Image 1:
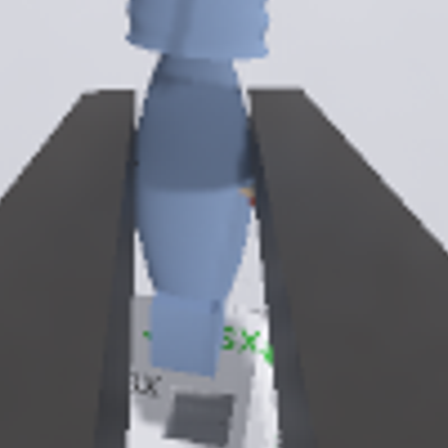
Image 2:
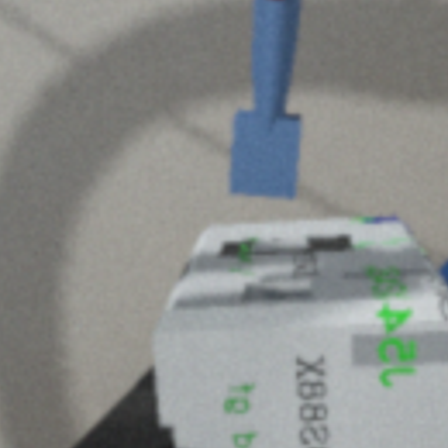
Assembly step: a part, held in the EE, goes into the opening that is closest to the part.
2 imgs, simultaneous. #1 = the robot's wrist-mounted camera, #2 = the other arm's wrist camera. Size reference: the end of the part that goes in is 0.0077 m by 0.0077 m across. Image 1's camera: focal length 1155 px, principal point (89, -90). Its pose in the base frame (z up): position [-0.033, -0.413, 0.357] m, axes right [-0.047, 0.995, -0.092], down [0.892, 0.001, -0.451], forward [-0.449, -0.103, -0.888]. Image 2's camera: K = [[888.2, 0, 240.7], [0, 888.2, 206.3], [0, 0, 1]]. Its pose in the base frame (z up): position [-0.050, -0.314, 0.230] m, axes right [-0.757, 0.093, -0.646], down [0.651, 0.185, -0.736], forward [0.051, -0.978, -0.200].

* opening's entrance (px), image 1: (199, 416)
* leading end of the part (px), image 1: (188, 351)
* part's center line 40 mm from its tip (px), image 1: (196, 49)
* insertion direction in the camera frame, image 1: [0.07, 0.90, 0.44]
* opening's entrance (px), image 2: (277, 290)
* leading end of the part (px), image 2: (263, 191)
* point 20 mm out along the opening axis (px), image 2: (266, 122)
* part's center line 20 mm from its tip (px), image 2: (276, 17)
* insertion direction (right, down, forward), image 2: [0.07, 0.98, 0.17]
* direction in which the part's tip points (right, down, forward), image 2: [-0.07, 0.98, 0.21]
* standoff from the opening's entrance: 11.9 mm
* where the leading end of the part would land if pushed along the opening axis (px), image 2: (269, 288)
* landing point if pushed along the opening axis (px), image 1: (191, 421)
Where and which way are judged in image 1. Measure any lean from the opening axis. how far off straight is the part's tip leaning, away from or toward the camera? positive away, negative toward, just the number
-7°
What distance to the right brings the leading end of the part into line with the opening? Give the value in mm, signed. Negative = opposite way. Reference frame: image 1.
1.0
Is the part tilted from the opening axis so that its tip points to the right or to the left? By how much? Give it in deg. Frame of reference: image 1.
left, 3°
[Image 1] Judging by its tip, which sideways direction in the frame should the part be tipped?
Right
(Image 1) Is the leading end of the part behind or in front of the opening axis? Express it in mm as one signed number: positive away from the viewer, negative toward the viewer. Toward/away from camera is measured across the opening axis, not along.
-0.8
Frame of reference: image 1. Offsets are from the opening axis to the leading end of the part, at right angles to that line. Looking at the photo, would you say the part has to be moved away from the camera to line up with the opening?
Yes
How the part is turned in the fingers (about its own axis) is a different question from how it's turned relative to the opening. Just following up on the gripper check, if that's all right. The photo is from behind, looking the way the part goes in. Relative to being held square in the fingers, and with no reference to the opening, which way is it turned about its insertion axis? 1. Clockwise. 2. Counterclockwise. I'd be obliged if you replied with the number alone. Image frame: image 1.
1
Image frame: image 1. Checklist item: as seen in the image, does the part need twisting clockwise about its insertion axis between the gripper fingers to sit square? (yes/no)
No
